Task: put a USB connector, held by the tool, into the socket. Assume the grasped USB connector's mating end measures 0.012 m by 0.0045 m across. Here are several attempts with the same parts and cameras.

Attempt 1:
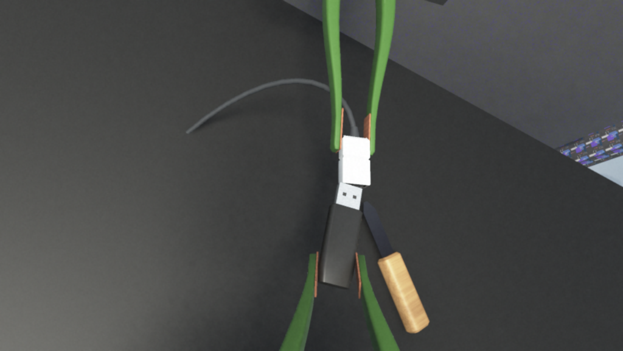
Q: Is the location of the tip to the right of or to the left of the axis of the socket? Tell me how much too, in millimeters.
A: 2.3 mm left
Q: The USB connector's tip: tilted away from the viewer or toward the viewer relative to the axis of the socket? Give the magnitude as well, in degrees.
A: 11.4° away
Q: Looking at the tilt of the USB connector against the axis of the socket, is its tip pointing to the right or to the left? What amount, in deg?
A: 8.6° right
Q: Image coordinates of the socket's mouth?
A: (354, 185)
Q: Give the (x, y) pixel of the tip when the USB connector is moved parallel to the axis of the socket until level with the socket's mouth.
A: (349, 183)

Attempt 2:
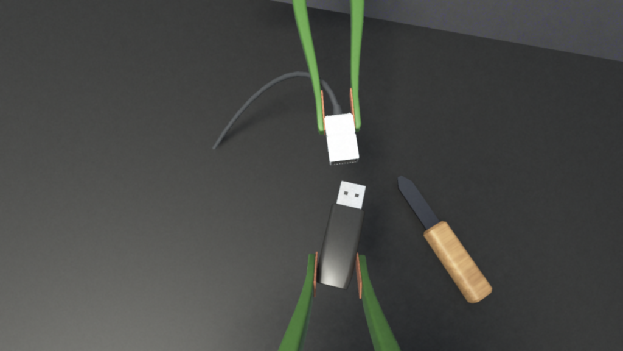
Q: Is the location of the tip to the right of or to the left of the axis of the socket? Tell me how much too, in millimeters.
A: 2.8 mm right
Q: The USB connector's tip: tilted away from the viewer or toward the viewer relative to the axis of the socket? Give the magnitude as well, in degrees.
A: 6.6° away
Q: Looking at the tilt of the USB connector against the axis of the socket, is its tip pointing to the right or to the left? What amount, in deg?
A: 19.1° right
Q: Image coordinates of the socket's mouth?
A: (344, 161)
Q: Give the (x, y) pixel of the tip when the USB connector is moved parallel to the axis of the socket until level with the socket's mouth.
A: (349, 157)

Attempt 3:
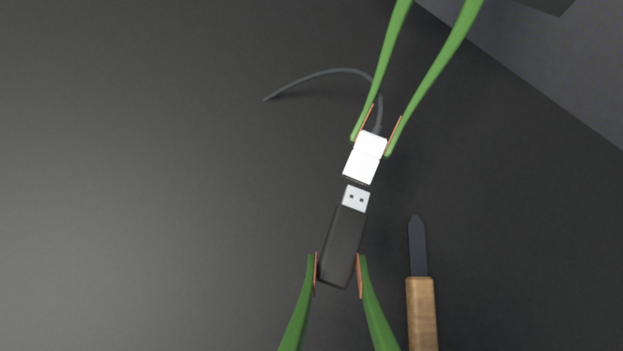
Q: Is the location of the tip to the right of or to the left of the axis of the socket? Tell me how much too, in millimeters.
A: 3.0 mm right
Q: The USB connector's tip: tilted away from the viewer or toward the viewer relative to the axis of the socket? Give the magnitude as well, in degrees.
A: 17.2° away
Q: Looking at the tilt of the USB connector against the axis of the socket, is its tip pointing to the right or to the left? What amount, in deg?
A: 5.4° left
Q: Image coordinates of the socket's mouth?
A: (355, 180)
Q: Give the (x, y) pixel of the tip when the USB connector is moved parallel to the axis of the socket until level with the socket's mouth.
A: (361, 182)

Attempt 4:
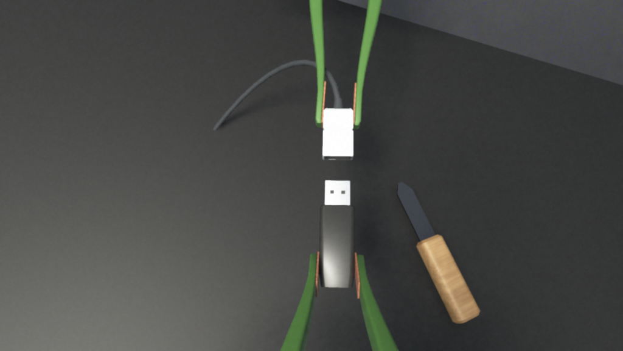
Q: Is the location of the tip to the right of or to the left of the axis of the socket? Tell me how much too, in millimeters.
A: 0.0 mm
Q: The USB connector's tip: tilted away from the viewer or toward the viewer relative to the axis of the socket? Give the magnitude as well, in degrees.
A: 0.0°
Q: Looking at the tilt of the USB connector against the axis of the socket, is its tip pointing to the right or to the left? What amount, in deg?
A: 0.0°
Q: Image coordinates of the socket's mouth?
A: (337, 158)
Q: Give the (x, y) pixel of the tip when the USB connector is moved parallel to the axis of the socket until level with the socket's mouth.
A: (337, 158)
